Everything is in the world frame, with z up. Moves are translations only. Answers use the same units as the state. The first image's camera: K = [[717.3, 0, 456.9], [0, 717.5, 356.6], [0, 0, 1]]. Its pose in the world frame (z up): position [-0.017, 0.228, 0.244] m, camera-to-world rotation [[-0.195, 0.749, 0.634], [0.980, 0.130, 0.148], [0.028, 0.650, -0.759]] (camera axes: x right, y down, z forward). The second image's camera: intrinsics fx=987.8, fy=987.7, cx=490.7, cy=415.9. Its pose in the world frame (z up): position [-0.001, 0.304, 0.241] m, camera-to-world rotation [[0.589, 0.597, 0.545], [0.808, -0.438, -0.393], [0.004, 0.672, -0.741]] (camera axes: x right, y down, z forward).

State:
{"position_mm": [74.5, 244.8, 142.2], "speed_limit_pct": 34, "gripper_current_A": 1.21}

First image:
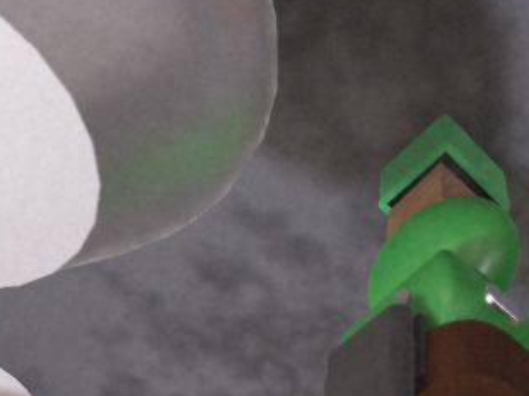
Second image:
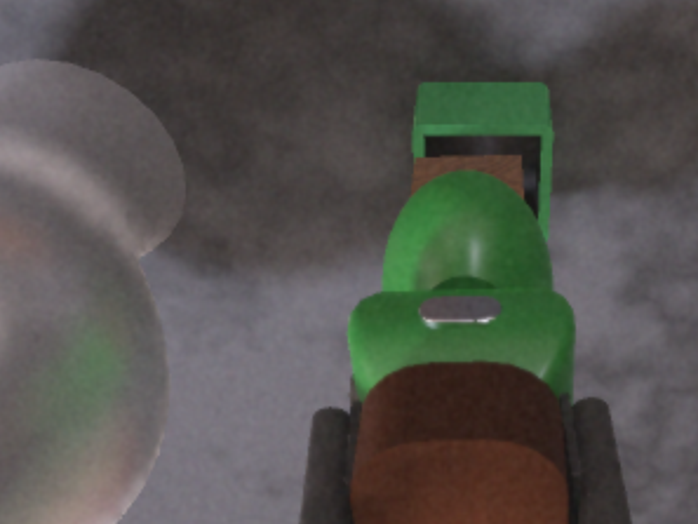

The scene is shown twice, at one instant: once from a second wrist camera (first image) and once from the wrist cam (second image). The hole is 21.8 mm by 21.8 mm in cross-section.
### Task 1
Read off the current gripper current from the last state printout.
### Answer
1.21 A
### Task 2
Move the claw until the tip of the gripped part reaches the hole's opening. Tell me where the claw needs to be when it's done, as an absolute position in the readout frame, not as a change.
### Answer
[76.6, 246.1, 135.9]
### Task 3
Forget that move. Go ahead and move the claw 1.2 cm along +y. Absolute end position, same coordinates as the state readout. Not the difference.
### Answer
[74.5, 256.8, 142.2]
